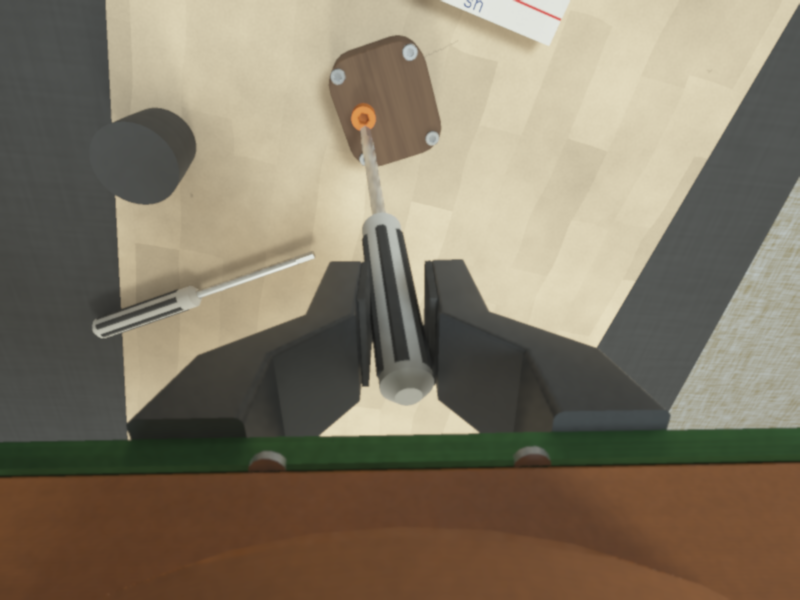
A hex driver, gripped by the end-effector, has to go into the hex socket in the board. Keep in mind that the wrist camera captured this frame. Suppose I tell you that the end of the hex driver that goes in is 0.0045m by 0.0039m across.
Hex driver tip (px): [365, 130]
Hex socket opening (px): [363, 119]
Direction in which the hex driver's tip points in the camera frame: [-0.12, -0.66, 0.74]
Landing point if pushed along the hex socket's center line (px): [365, 125]

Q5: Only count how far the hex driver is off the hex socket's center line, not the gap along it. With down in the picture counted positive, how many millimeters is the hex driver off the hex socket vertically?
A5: 2.7 mm

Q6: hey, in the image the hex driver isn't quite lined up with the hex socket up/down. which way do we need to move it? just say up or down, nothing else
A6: up

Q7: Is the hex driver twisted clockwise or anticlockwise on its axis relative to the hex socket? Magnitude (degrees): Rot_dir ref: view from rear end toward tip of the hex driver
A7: 16.1° clockwise

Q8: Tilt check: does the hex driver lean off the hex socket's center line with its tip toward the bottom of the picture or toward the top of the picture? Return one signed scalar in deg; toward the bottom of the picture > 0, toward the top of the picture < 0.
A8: -8.3

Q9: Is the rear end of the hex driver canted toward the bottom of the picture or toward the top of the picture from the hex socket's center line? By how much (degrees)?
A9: 8.3° down

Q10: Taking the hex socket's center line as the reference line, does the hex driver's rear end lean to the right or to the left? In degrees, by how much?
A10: 3.6° right

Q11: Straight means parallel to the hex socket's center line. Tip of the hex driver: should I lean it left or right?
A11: Right.
